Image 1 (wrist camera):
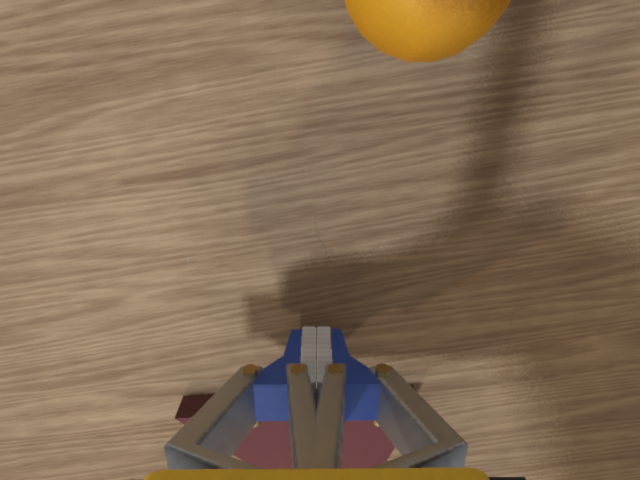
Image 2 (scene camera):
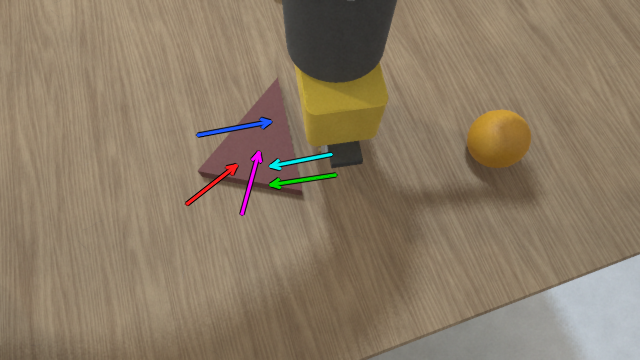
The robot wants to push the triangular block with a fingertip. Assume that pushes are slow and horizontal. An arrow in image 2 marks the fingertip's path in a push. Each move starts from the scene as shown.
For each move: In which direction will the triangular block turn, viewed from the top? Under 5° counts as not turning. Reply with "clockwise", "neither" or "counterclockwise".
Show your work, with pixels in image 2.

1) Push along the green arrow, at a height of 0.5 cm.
Center of mass: (260, 147)
Path: (335, 175) to (271, 184)
Looking along the push, its line passes 3.1 cm left of the center of mass.
Pushing on the left turns it clockwise.
Answer: clockwise

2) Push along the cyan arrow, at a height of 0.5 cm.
Center of mass: (260, 147)
Path: (331, 154) to (271, 166)
Looking along the push, its line passes 1.6 cm left of the center of mass.
Pushing on the left turns it clockwise.
Answer: clockwise
